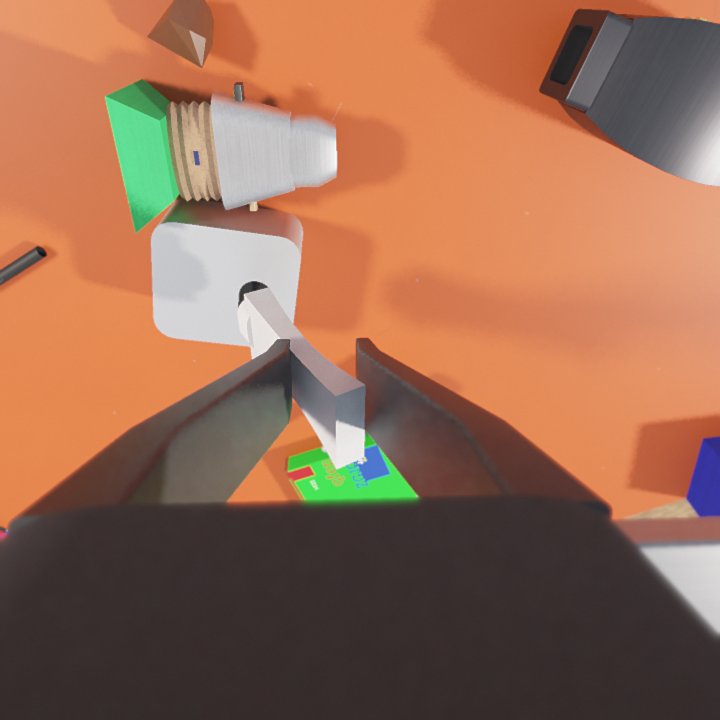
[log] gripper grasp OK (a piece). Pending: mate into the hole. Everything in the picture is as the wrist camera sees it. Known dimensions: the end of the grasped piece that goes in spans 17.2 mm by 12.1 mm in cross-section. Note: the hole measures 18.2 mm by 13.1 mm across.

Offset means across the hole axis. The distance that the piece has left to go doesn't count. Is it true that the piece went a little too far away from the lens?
No
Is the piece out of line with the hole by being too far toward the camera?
Yes
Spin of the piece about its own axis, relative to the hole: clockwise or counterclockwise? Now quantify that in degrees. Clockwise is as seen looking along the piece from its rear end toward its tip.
Counterclockwise, 10 degrees
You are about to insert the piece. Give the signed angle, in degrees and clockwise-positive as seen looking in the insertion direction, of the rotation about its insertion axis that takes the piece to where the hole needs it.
+10°
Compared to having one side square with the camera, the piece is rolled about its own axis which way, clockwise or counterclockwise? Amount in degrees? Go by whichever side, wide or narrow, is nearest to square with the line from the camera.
Clockwise, 29 degrees
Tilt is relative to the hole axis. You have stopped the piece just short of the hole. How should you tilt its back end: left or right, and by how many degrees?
Left, 28°
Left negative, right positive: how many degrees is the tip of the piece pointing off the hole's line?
-28°
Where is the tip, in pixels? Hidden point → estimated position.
[253, 316]
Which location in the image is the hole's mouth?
[255, 302]
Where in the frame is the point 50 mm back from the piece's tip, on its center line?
[319, 392]
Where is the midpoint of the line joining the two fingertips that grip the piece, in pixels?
[323, 372]
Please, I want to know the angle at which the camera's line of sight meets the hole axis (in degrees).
28 degrees
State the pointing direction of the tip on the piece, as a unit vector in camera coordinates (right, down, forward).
[-0.51, -0.51, 0.69]
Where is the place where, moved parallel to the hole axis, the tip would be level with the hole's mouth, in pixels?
[258, 291]
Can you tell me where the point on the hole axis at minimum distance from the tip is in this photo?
[249, 327]
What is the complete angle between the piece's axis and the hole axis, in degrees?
29 degrees
